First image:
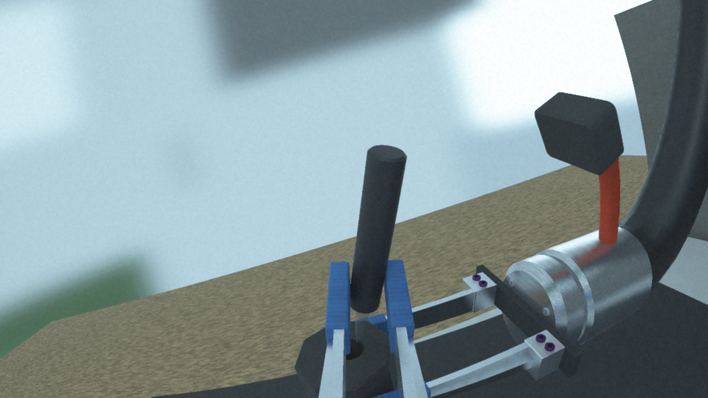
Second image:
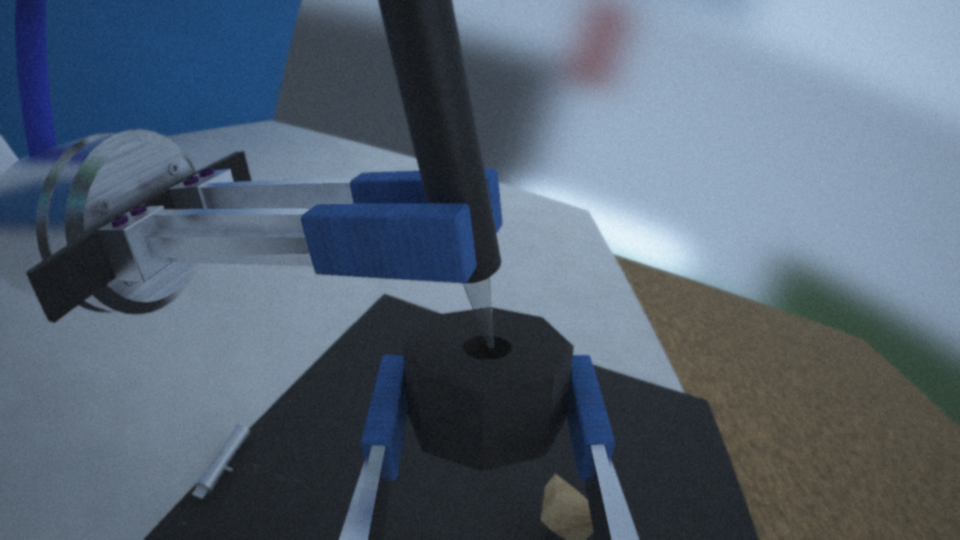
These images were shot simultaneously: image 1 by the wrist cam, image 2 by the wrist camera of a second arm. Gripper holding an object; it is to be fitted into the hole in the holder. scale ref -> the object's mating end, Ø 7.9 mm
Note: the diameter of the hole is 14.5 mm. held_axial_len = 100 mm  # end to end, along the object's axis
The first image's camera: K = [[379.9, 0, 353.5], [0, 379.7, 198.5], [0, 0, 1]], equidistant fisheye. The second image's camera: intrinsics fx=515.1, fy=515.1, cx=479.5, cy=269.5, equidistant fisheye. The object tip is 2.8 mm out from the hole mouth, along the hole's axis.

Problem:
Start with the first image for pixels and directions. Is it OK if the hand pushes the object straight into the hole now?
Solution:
Not yet. Tilt the object's back end 15.7° left and 9.1° away from the camera, pivoting on its tip. Shift the object 4.6 mm left. Then push it straight in.
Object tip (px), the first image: (357, 341)
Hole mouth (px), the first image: (350, 349)
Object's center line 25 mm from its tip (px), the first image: (363, 306)
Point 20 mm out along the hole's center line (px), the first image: (341, 320)
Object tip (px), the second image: (490, 346)
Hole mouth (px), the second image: (487, 347)
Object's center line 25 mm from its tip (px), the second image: (475, 274)
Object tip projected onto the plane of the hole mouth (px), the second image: (490, 355)
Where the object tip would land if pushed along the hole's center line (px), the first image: (358, 344)
